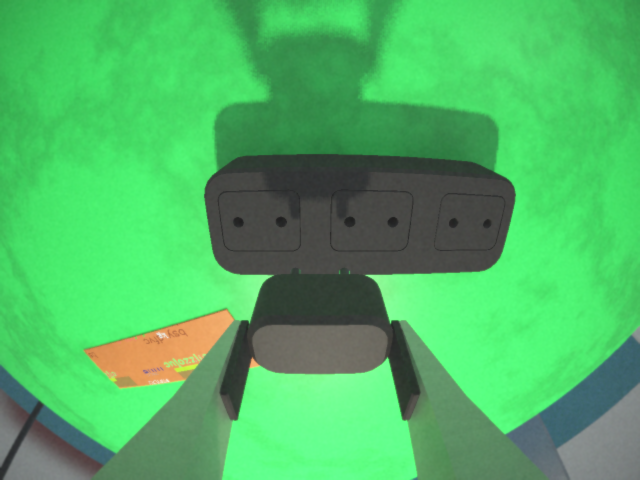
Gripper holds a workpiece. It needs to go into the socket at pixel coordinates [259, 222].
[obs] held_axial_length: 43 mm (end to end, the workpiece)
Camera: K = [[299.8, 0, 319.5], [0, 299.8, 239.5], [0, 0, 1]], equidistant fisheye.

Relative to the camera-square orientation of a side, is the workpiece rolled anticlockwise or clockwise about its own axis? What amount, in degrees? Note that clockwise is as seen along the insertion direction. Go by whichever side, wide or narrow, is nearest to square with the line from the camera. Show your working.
Across its tip, its midline runs from [290, 271] to [349, 271]
Square to the camera, that would run from [290, 271] to [349, 271]
So it's rolled about 0°
Answer: 0 deg
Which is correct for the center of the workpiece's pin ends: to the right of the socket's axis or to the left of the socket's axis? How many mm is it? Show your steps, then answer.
Tip at [319, 271], socket at [259, 222]
Gap along the axis ≈ 18.9 mm
Pushed straight in, it lands at [319, 249]
Its miss has a component of 64.6 px to the right
Scale that way ≈ 2.29 px/mm
Offset = 64.6 / 2.29 = 28.2 mm
Answer: 28.2 mm right
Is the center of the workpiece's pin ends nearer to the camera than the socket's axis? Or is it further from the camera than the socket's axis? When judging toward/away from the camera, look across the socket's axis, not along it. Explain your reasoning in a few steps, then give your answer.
Tip at [319, 271], socket at [259, 222]
Gap along the axis ≈ 18.9 mm
Pushed straight in, it lands at [319, 249]
Its miss has a component of 15.2 px further from the camera
Scale that way ≈ 2.06 px/mm
Offset = 15.2 / 2.06 = 7.4 mm
Answer: further
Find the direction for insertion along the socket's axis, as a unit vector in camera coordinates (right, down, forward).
[-0.01, -0.44, 0.90]
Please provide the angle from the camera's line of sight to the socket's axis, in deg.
25
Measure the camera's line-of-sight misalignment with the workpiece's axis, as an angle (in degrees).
31
